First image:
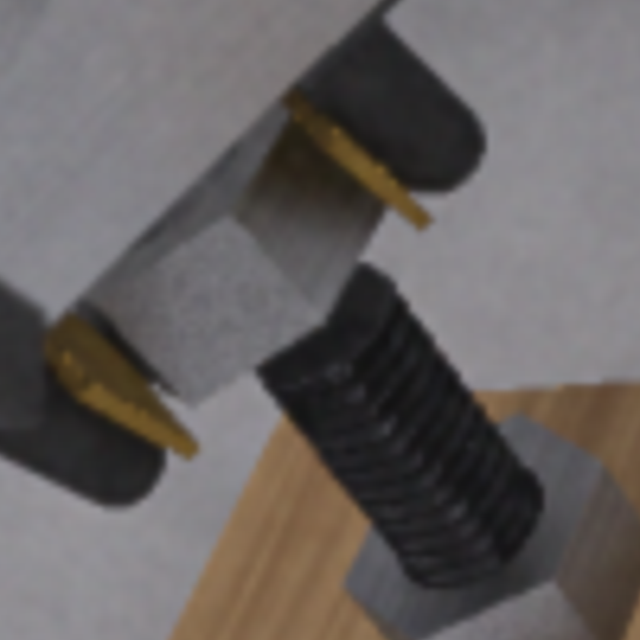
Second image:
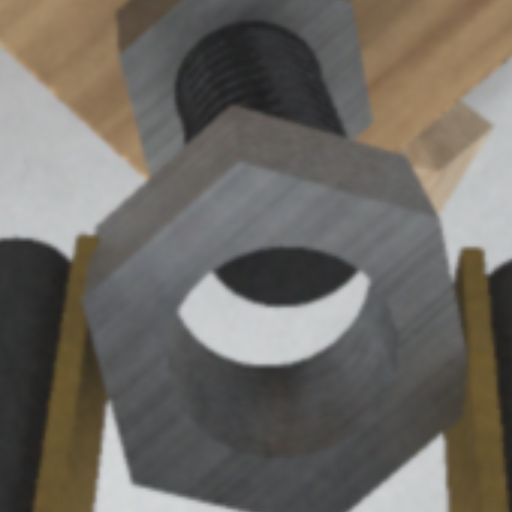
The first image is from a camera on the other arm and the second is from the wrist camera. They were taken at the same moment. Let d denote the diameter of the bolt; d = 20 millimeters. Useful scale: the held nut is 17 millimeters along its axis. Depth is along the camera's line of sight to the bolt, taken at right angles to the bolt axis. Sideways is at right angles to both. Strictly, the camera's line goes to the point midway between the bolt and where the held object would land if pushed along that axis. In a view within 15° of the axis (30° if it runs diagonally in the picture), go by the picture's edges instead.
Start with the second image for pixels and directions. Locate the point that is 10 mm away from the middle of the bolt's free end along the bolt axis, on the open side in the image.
(306, 287)

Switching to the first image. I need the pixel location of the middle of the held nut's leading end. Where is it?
(260, 292)

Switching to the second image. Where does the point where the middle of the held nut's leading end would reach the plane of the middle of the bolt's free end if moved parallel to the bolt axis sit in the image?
(261, 235)

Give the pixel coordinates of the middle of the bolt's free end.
(291, 235)

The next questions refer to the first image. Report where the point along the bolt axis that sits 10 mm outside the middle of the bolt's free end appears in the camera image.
(272, 260)

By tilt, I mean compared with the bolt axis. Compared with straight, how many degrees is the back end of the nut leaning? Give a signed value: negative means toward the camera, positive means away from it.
+8°

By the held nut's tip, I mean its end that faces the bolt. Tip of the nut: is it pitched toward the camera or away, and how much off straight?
Toward, 8°

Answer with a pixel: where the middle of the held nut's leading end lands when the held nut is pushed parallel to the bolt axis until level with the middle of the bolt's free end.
(293, 335)

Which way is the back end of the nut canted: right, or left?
It's canted left.

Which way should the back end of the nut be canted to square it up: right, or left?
It should be canted right.

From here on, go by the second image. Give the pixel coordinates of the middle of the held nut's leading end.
(270, 273)

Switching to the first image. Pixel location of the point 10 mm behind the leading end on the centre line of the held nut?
(206, 232)

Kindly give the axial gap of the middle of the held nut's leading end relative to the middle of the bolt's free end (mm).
7.4 mm

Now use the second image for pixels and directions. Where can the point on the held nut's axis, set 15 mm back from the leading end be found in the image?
(281, 343)

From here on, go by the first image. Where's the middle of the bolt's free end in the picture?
(316, 319)
